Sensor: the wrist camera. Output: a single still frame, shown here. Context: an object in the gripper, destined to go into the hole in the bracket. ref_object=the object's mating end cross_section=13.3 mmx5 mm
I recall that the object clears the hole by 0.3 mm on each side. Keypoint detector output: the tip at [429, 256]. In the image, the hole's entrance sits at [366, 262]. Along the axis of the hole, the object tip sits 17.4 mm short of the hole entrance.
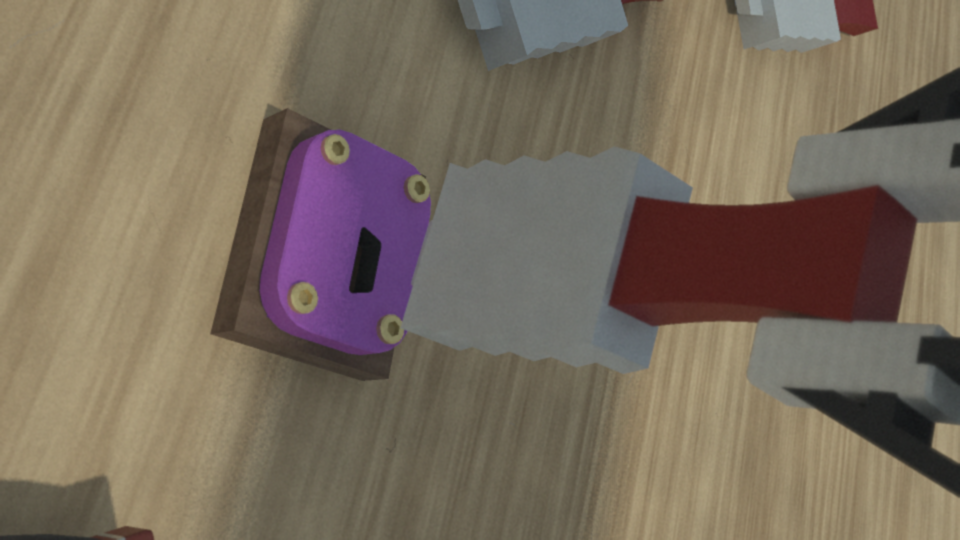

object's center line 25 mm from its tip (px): [518, 258]
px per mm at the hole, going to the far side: 4.1
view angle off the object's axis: 36.5°
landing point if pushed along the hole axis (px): [374, 268]
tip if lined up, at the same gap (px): [421, 250]
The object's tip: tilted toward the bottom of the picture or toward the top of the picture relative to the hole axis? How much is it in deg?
7.9° up
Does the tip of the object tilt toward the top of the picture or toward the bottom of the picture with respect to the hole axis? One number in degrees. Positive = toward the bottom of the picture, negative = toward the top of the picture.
-7.9
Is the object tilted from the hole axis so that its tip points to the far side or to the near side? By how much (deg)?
4.7° to the far side
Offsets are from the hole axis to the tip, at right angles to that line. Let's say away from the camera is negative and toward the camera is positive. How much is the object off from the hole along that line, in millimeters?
-1.8 mm
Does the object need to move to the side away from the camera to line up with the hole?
No
